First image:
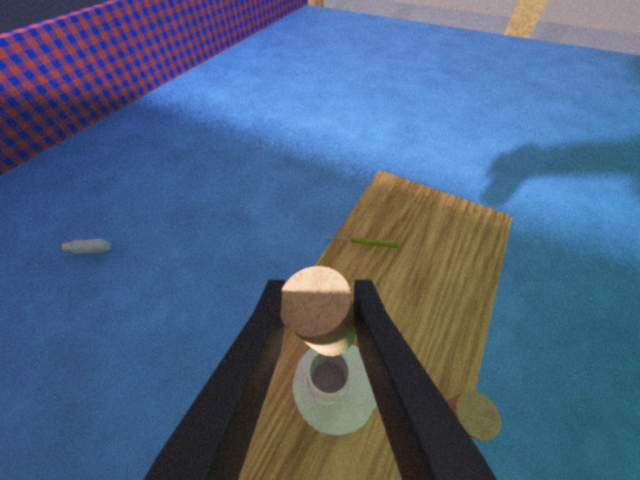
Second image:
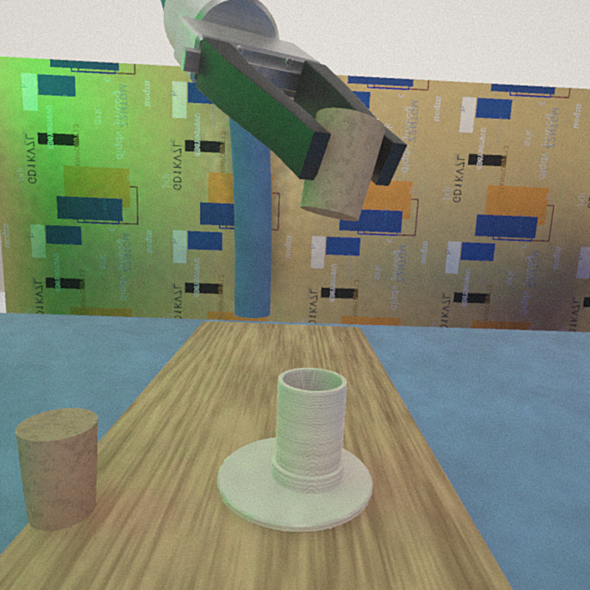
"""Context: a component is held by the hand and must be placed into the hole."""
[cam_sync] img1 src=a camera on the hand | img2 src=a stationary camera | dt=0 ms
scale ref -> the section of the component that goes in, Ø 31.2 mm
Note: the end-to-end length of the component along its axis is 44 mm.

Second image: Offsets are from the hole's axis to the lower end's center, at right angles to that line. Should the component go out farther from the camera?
Yes

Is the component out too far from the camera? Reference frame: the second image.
No

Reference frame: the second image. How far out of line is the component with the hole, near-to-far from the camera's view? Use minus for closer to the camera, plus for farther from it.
-6.0 mm

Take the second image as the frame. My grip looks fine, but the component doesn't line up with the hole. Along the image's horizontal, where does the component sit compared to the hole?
To the right of it.

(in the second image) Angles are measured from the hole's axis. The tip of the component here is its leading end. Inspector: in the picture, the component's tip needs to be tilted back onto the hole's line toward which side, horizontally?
Right

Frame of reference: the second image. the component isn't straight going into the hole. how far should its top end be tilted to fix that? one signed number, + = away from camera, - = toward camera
-6°

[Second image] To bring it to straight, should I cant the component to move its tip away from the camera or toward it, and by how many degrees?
Tip away from the camera, 6°

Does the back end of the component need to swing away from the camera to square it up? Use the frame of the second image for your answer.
No
